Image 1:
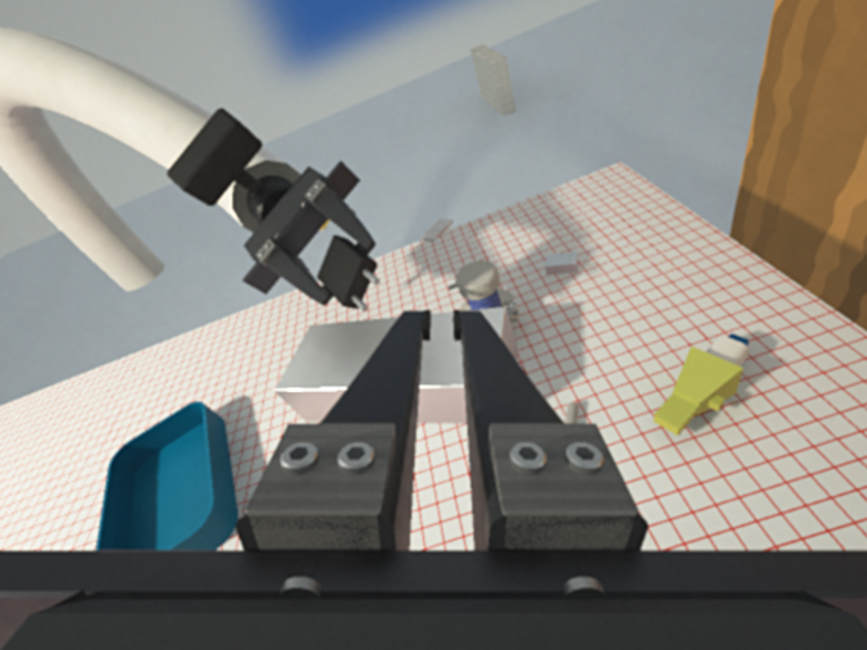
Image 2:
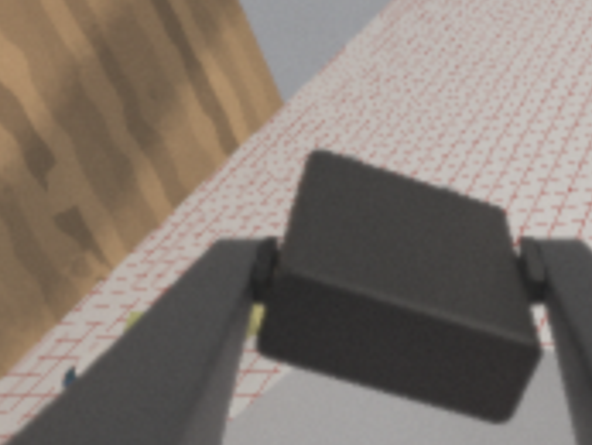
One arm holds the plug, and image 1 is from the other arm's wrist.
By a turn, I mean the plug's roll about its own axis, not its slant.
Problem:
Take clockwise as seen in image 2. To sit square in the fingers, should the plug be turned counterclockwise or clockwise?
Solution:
counterclockwise
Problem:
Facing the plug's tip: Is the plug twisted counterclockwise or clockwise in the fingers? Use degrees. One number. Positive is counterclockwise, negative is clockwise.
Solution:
19
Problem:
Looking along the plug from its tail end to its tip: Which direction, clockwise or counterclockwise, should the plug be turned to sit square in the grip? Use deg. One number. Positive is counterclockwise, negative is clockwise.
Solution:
19
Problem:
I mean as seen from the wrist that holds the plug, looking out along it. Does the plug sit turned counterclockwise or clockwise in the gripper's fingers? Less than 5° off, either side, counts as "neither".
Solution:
clockwise
